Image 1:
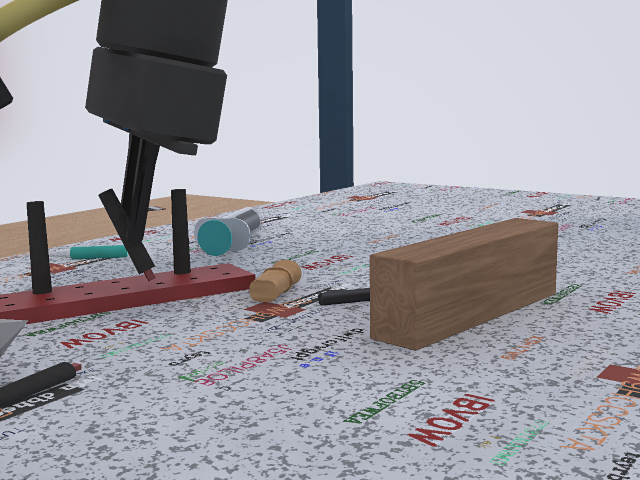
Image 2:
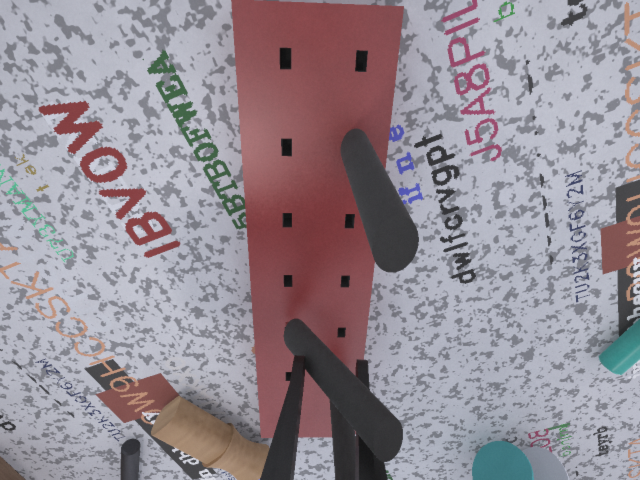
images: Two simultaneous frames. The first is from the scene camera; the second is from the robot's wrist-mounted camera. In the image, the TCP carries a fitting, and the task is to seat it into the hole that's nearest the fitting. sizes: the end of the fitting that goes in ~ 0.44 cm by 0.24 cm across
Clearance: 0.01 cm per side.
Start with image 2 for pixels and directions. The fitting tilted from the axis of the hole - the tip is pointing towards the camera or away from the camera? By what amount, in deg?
away, 21°
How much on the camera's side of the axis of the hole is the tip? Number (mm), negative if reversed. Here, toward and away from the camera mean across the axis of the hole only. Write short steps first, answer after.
Image 2: tip at (288, 327), hole at (288, 332)
Image 1: tip at (152, 279), hole at (160, 283)
Let g be the gap along the axis, d the offset away from image 2's camera, and s the offset to the right in image 2
s ≈ -0.1 mm
In image 2 it looks -1.6 mm out along the axis: 0.67 g + 0.74 d = -1.6
In image 1 it looks 2.4 mm out along the axis: 0.97 g + 0.07 d + 0.22 s = 2.4
Solving: g = 2.8 mm, d = -4.7 mm
Answer: 4.7
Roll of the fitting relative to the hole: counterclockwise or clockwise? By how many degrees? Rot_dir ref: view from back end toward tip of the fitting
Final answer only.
0°
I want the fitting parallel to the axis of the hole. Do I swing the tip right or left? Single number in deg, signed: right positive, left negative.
20
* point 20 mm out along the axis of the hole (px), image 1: (158, 250)
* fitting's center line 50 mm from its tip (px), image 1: (112, 205)
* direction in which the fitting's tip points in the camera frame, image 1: [0.47, 0.88, 0.02]
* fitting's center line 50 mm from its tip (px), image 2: (364, 412)
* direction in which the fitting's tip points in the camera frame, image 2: [-0.40, -0.14, 0.91]
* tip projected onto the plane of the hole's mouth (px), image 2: (289, 321)
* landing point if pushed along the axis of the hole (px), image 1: (152, 284)
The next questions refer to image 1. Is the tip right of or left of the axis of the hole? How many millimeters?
left, 4.5 mm
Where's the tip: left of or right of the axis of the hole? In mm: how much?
left, 4.5 mm
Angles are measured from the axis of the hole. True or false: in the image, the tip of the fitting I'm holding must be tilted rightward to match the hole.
False
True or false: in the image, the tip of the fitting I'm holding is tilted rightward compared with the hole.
True
